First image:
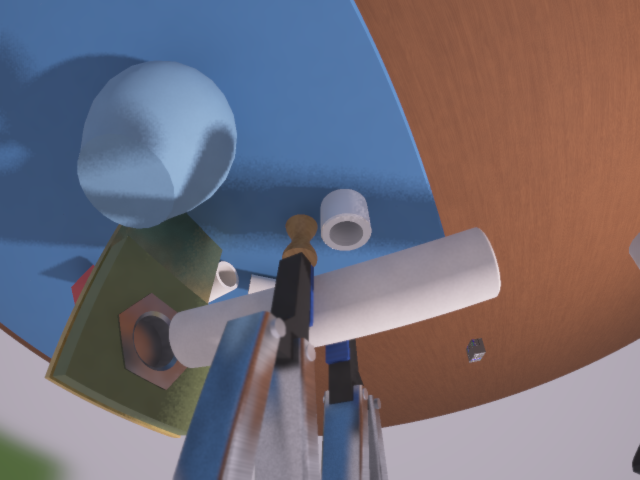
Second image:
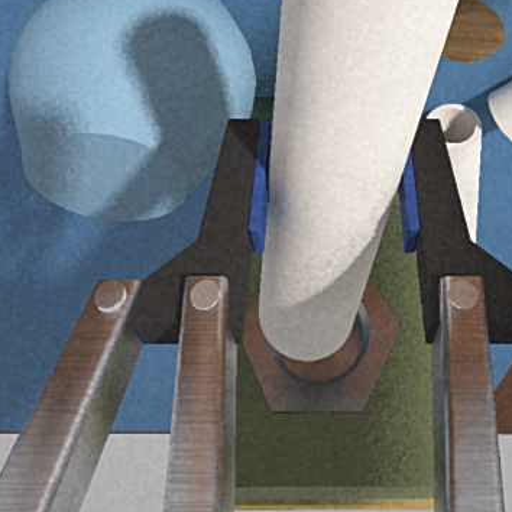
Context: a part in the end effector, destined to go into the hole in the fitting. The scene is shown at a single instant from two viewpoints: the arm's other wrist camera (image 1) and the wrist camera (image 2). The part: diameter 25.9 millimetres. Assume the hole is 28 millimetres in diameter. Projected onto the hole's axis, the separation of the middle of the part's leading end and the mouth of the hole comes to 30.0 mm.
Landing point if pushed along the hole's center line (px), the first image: (150, 348)
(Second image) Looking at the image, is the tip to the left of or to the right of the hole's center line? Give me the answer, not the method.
Left
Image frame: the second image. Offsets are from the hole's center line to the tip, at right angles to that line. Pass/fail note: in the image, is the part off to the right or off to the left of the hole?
Off to the left
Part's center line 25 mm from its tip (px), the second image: (315, 264)
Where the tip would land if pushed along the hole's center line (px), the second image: (309, 348)
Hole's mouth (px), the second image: (318, 329)
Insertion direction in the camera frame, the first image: [-0.88, 0.34, 0.32]
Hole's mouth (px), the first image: (157, 340)
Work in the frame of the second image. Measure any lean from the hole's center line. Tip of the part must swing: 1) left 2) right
2
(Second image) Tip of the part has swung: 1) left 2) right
1
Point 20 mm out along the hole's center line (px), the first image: (181, 334)
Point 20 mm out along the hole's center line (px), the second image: (317, 303)
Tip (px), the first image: (188, 339)
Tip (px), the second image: (306, 309)
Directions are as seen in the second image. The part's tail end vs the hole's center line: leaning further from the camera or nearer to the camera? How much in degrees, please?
2° further
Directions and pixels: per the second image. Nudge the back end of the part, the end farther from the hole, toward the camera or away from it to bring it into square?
Toward the camera
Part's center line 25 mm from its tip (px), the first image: (233, 330)
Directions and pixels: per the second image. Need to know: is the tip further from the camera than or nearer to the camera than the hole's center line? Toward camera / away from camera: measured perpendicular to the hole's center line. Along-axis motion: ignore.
Nearer
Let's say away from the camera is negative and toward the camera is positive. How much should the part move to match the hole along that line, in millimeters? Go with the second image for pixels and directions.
-5.5 mm
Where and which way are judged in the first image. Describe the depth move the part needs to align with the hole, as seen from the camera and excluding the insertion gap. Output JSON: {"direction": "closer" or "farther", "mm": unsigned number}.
{"direction": "farther", "mm": 5.7}
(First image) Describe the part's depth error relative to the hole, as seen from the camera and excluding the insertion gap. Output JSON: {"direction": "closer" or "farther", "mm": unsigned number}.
{"direction": "closer", "mm": 5.7}
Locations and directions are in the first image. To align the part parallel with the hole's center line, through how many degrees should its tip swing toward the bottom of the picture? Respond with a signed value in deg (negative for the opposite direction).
+2
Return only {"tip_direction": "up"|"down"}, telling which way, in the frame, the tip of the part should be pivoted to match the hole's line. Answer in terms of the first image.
{"tip_direction": "down"}
